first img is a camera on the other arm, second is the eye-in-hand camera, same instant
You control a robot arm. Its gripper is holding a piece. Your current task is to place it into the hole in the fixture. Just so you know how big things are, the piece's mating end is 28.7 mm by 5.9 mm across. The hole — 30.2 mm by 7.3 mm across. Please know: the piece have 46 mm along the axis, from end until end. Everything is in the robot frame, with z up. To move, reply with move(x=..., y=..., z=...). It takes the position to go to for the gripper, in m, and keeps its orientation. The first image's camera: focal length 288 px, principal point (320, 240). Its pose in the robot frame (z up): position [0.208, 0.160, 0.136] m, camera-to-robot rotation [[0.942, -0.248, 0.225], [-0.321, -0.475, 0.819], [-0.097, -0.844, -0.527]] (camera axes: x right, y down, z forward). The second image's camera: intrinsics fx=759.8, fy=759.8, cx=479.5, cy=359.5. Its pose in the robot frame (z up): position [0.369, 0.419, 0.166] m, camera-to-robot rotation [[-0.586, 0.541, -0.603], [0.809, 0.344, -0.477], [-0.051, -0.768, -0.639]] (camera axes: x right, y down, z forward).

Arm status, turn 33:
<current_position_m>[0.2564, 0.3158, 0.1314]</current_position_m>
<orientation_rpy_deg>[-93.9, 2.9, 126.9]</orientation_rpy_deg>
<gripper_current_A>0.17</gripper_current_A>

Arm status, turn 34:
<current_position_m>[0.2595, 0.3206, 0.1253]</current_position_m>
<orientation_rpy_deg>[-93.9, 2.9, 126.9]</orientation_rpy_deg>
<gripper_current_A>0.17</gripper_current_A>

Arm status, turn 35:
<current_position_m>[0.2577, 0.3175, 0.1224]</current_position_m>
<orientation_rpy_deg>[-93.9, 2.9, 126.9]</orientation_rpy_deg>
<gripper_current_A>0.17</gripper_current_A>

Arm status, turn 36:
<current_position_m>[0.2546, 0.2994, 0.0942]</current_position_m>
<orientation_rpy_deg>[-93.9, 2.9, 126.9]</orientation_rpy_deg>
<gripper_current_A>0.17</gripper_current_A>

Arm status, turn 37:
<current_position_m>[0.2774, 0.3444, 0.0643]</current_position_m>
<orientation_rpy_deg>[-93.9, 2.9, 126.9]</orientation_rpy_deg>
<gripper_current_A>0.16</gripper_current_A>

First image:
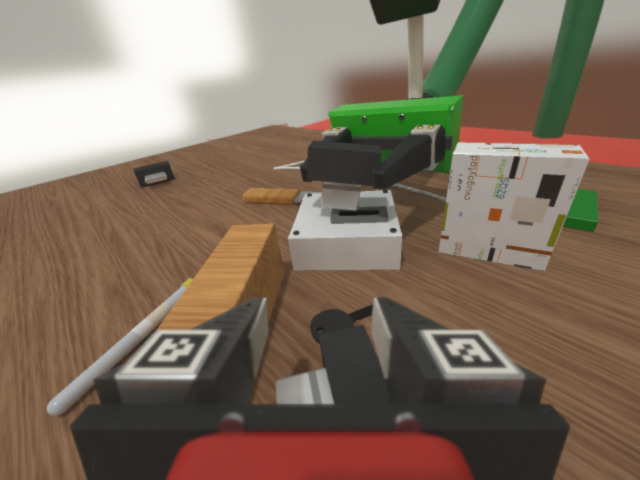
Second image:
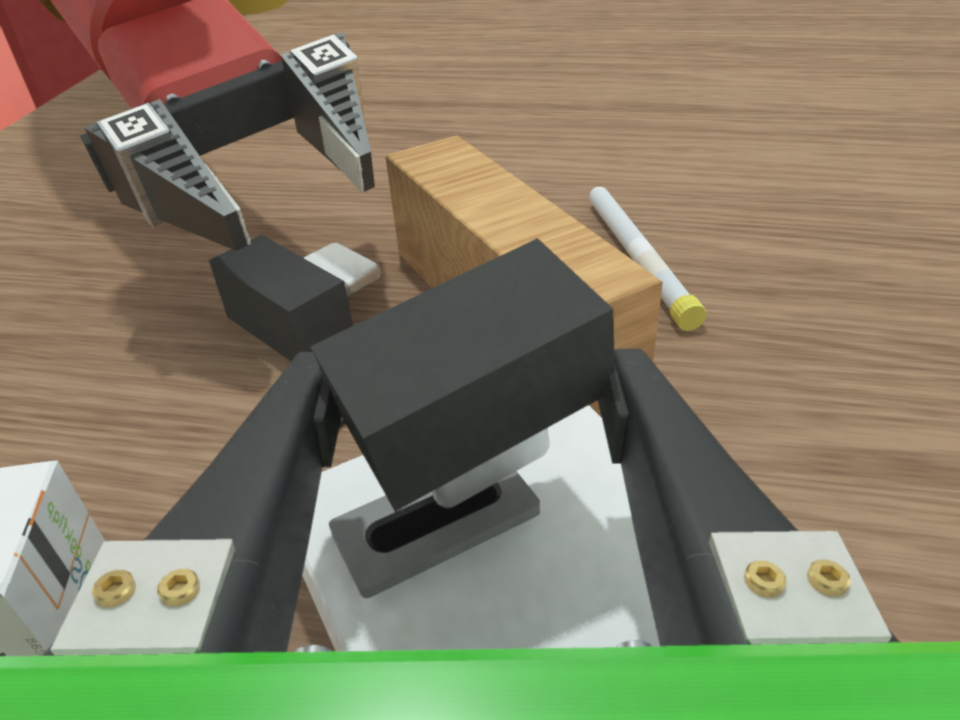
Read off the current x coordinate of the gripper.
0.2774 m

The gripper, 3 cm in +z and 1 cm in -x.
move(x=0.2674, y=0.3444, z=0.0943)
